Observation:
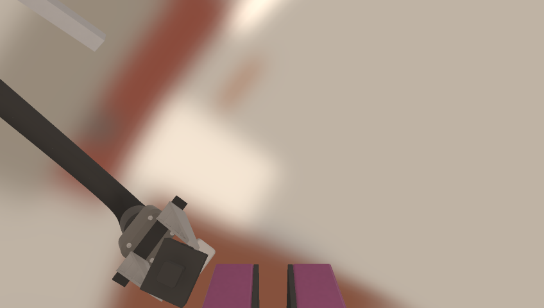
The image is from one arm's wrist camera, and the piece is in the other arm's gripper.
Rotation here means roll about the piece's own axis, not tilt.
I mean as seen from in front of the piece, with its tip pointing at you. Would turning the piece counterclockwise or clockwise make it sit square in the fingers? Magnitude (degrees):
Clockwise, 10.7°
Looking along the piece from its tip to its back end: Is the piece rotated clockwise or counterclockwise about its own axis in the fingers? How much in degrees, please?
Counterclockwise, 10.7°
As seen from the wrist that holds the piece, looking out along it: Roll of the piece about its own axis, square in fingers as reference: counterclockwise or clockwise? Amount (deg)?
Clockwise, 10.7°
